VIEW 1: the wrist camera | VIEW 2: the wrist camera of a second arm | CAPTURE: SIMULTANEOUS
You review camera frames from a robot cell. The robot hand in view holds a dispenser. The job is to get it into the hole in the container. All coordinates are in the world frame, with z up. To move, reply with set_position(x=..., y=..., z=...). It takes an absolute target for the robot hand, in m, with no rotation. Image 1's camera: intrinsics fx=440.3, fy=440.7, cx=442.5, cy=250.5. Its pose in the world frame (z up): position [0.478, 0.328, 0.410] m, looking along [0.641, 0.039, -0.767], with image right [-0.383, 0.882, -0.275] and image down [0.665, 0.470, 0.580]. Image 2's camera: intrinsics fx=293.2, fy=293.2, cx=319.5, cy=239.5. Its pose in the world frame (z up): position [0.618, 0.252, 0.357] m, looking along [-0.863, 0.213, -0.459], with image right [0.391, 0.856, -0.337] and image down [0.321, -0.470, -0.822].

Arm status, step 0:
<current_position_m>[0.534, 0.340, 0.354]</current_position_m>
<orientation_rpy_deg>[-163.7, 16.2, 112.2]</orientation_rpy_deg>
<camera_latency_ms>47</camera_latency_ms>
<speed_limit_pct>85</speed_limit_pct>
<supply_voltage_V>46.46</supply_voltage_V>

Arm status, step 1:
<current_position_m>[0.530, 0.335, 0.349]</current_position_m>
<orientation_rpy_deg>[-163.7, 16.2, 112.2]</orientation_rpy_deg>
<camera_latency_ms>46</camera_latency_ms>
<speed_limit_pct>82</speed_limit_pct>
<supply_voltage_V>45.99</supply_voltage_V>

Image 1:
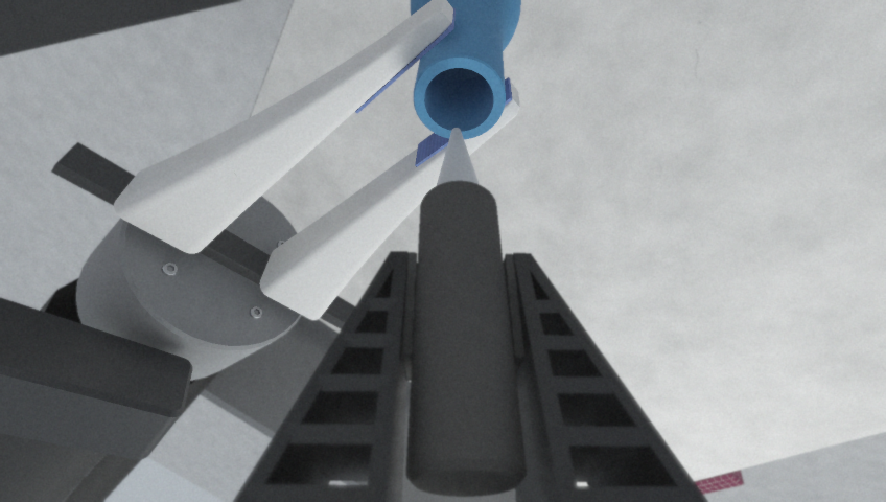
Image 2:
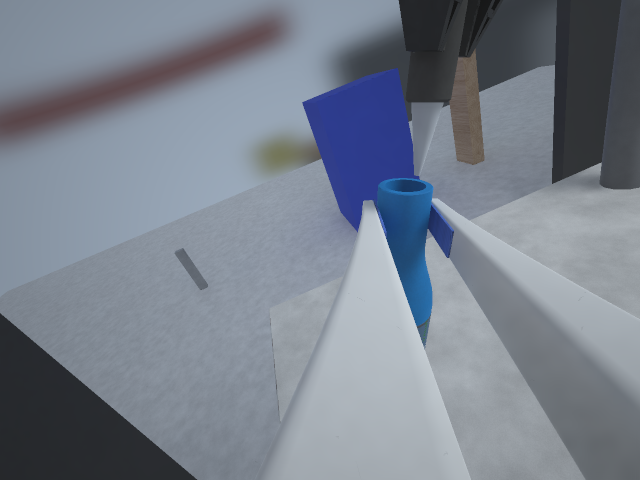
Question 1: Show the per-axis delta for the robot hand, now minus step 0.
[-0.004, -0.005, -0.005]
